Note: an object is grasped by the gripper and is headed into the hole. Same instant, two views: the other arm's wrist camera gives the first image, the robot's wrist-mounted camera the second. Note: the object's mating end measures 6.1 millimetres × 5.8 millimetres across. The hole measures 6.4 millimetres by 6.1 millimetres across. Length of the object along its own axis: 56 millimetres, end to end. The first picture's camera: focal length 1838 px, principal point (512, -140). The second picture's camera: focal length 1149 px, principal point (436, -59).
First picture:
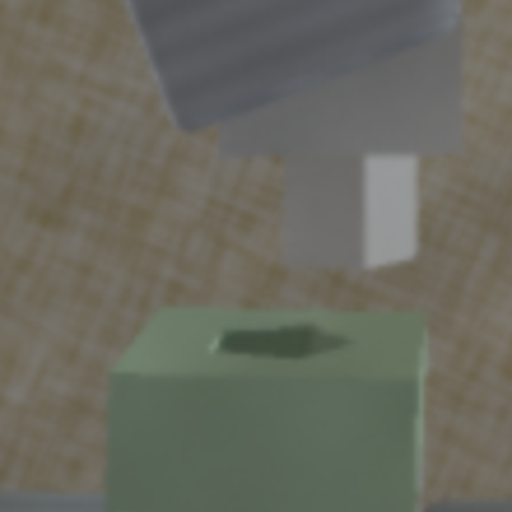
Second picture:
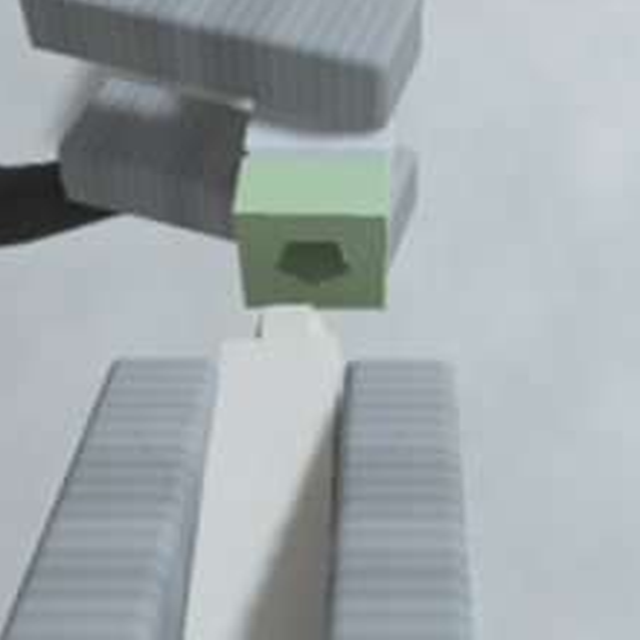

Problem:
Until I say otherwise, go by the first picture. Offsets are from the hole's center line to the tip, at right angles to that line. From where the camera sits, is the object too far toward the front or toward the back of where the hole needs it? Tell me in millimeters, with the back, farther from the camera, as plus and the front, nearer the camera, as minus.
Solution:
-1.9 mm
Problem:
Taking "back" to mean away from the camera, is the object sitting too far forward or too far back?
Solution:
too far forward
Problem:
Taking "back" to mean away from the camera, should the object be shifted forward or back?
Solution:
back
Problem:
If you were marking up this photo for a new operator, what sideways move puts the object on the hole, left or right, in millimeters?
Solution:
Left, 2.7 mm
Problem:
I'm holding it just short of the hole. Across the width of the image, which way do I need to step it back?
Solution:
To the left.
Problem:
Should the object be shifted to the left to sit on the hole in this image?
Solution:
Yes
